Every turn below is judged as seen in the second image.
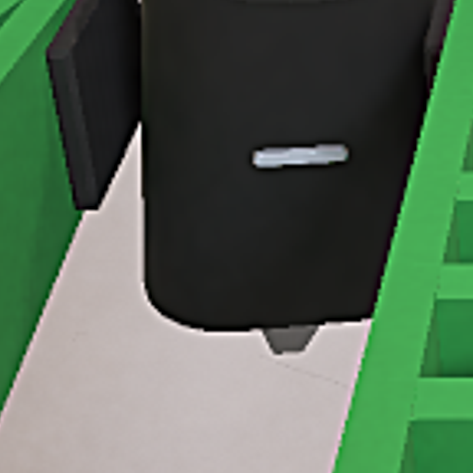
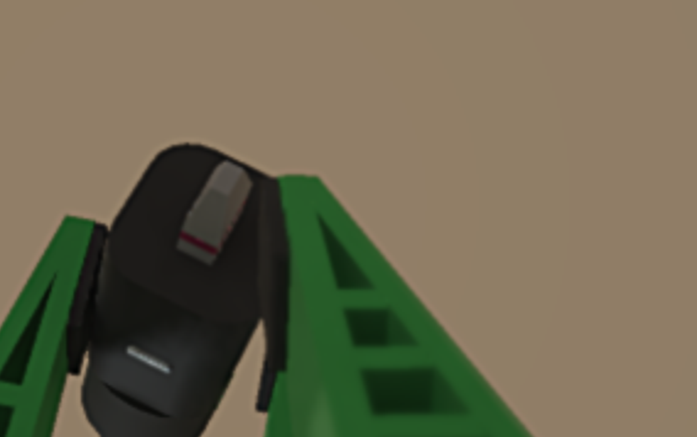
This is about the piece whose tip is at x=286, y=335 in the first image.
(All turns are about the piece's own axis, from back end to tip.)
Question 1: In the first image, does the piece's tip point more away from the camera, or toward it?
away
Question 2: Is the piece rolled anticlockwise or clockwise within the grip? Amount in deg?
14° clockwise
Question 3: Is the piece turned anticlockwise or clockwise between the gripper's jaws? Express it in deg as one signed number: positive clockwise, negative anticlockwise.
14
